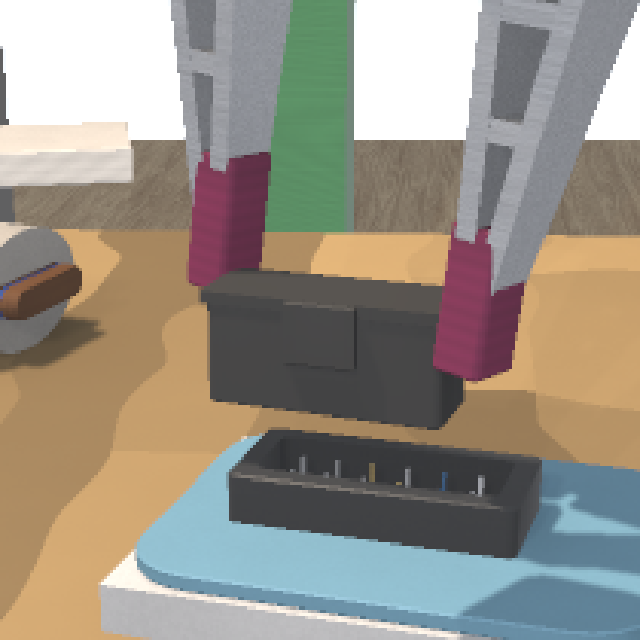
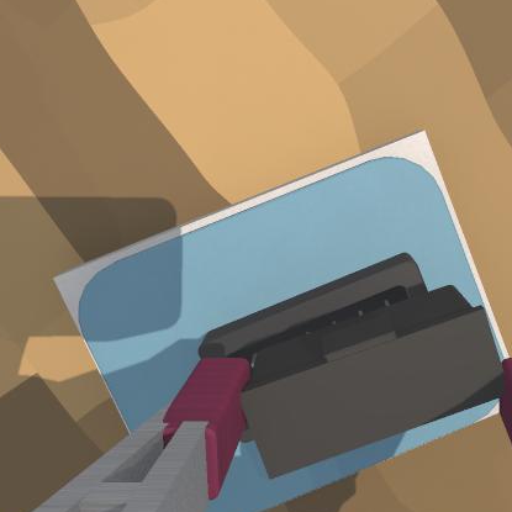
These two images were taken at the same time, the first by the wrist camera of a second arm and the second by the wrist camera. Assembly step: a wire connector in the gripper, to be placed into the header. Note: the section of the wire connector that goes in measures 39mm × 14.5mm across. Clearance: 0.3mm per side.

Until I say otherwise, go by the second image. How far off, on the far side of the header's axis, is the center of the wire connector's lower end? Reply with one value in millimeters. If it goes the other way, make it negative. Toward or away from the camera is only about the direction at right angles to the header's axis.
-3
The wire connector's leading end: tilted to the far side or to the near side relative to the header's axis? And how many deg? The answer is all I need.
0 degrees
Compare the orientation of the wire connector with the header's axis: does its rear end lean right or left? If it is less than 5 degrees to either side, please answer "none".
none
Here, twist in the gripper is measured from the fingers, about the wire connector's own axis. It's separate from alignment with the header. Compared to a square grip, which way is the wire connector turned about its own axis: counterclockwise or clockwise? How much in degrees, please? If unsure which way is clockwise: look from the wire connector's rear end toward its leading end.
18 degrees counterclockwise
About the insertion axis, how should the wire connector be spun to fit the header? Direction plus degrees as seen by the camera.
CCW 3°
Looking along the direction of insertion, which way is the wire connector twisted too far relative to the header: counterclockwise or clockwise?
clockwise
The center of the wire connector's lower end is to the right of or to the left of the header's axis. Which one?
right
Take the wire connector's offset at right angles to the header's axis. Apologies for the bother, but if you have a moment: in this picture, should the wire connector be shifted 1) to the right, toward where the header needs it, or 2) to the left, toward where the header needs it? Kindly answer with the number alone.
2
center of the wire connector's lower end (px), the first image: (335, 401)
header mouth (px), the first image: (385, 464)
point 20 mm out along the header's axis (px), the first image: (388, 347)
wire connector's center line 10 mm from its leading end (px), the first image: (336, 342)
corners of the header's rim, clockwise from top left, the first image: (284, 435), (516, 462), (498, 497), (254, 467)
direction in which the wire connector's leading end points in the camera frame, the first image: [0.03, 0.93, 0.37]
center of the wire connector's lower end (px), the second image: (367, 351)
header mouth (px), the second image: (327, 352)
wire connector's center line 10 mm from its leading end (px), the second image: (372, 372)
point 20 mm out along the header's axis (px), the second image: (329, 394)
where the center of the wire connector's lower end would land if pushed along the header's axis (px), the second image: (363, 333)
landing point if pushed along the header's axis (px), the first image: (335, 461)
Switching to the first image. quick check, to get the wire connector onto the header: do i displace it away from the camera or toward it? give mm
toward the camera, 1 mm
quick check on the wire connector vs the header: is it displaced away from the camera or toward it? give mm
away from the camera, 1 mm
